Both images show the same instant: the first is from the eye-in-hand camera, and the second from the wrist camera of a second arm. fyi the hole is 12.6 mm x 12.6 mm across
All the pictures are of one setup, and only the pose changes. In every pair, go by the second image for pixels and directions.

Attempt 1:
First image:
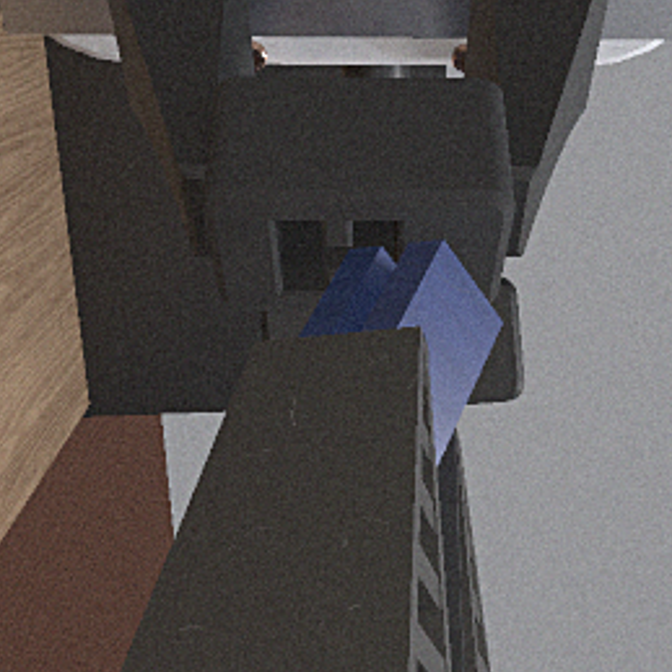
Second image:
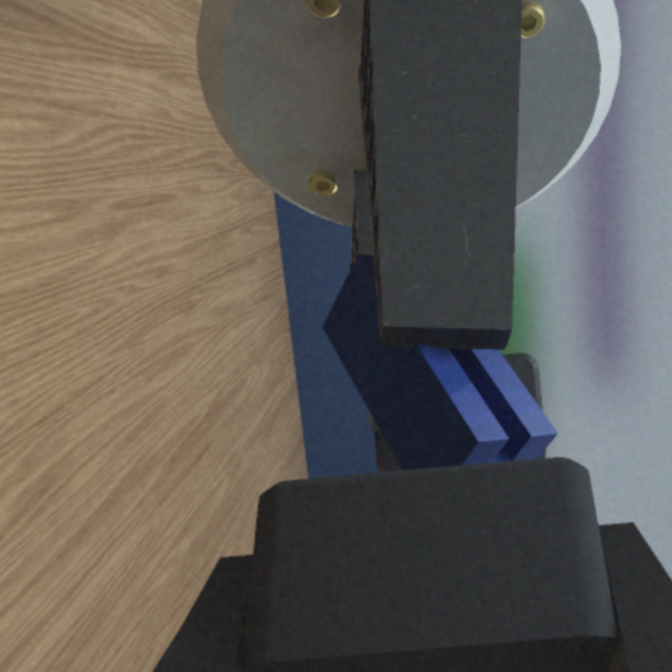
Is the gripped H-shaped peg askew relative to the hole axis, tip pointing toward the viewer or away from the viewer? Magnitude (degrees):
1° toward
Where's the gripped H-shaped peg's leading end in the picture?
(493, 473)
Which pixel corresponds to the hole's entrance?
(410, 512)

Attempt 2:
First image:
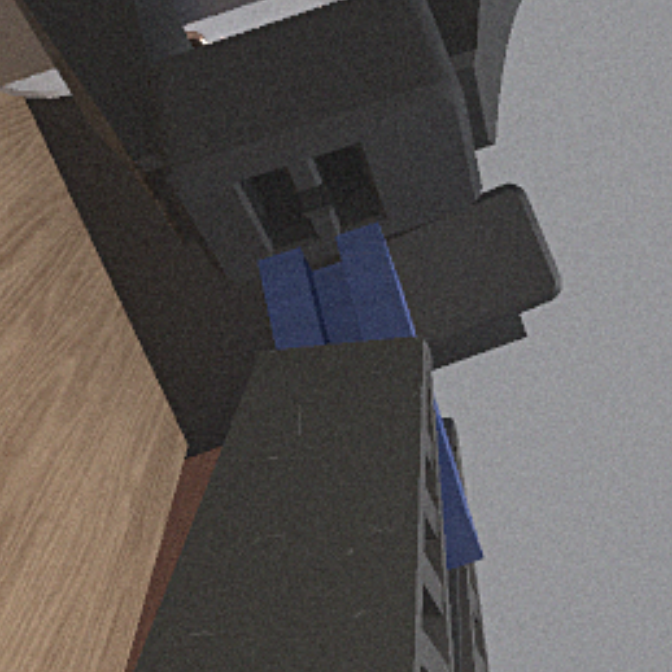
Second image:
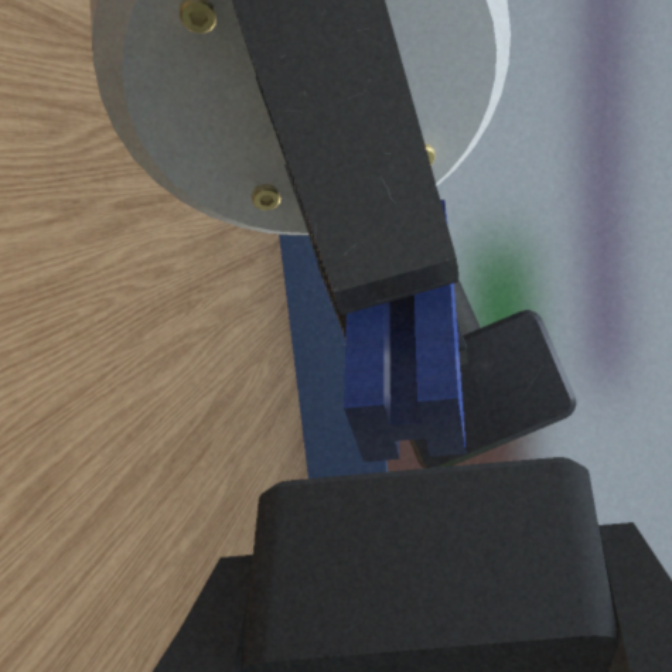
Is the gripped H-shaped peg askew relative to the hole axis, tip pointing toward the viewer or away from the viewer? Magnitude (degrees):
0°
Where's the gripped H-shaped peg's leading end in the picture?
(408, 432)
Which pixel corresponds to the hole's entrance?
(410, 512)

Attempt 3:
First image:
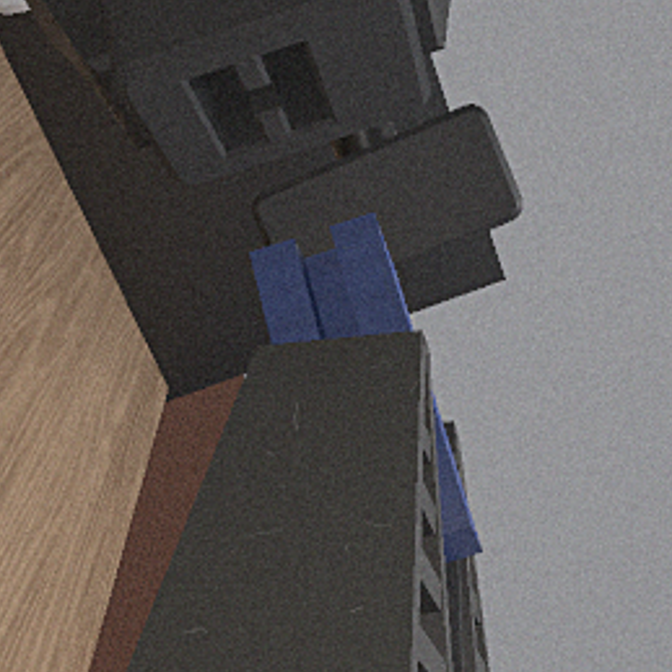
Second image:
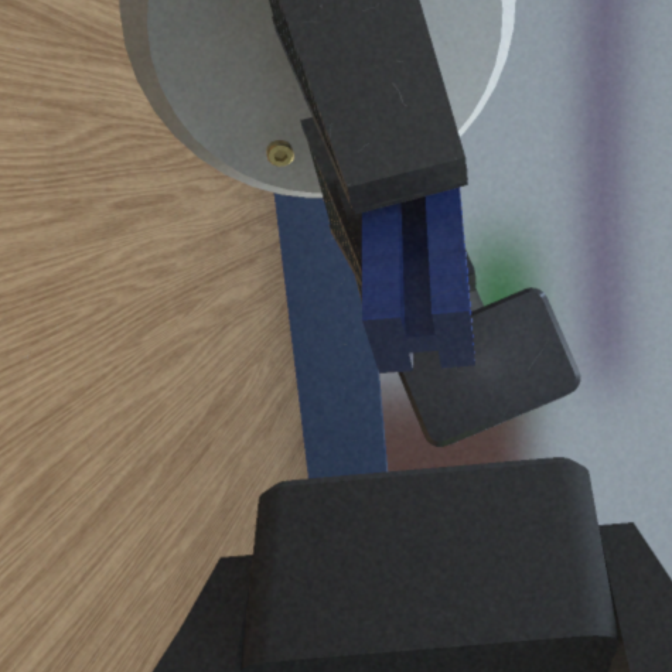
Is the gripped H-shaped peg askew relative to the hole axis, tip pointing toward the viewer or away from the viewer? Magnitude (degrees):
5° away
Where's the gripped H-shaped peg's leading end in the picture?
(422, 344)
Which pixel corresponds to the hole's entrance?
(410, 512)

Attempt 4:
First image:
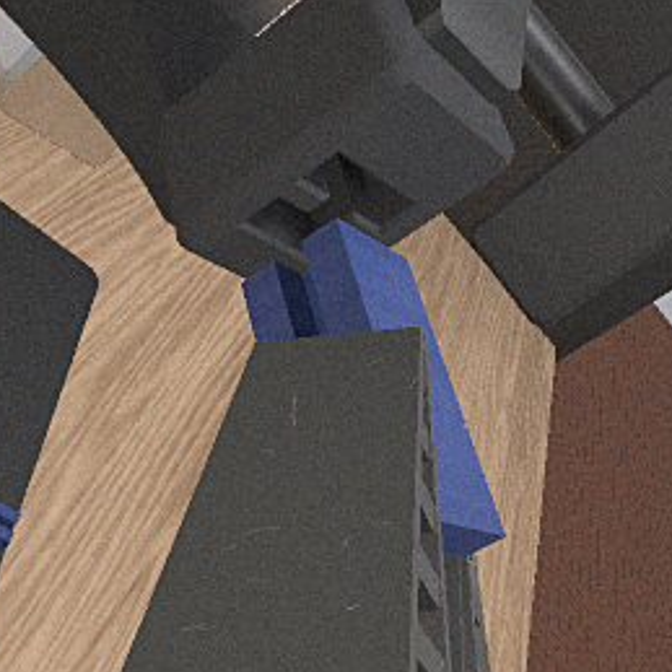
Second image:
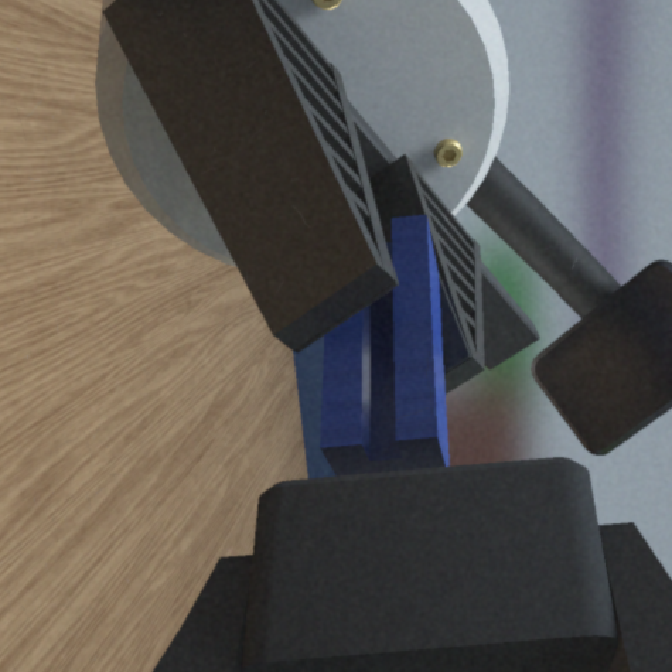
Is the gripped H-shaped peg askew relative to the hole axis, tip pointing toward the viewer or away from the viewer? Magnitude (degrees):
4° away
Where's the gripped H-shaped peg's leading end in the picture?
(389, 466)
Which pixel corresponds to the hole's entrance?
(410, 512)
